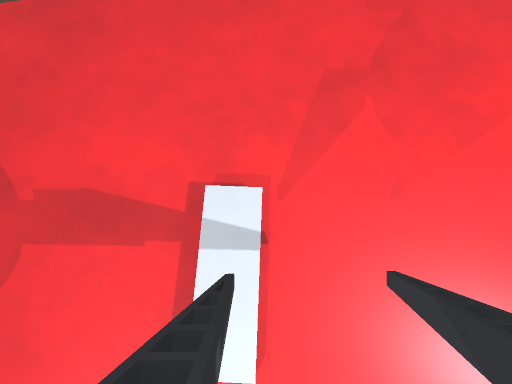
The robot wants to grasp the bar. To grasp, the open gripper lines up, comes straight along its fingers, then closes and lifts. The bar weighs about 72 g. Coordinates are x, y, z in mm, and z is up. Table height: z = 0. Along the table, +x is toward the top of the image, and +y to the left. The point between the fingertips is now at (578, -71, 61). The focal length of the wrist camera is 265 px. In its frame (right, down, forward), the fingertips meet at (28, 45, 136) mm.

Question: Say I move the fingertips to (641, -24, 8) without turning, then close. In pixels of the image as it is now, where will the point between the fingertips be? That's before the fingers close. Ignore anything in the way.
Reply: (232, 192)

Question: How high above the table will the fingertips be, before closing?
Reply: 8 mm

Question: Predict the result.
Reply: It's held firmly, and lifts cleanly.
